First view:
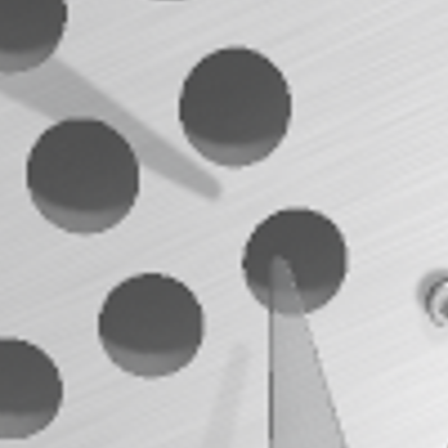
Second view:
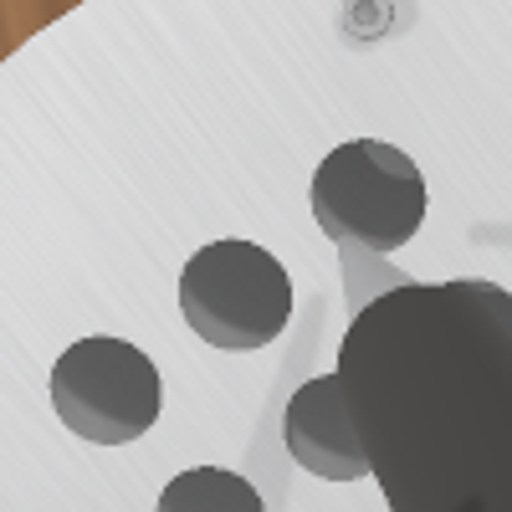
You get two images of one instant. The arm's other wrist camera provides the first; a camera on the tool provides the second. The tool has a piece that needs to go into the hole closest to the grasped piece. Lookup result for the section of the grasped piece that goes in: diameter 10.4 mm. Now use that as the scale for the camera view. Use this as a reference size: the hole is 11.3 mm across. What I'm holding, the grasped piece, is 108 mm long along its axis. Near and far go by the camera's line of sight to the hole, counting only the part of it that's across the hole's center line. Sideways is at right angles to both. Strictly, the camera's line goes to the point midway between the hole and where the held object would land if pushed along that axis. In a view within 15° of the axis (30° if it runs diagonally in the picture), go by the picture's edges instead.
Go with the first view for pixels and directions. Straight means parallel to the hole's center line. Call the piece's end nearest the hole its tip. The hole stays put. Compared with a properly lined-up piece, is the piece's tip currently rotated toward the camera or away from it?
The tip is rotated 10° toward the camera.

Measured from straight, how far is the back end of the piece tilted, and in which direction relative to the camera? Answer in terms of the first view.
10°, away from the camera

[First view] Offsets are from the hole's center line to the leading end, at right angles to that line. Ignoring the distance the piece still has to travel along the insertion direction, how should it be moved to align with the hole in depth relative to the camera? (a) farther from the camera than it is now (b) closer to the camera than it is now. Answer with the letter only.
a

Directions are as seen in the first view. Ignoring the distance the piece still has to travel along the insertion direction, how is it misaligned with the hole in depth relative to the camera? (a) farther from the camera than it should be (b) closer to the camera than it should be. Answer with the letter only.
b

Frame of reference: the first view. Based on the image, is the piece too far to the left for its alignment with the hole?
Yes

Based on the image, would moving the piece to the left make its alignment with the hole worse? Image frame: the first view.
Yes

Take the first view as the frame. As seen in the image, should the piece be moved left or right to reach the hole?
Right

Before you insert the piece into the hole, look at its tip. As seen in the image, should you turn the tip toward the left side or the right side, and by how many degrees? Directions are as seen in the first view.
The left side, 9 degrees

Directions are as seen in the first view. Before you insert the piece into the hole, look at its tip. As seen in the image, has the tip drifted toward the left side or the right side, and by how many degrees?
The right side, 9 degrees
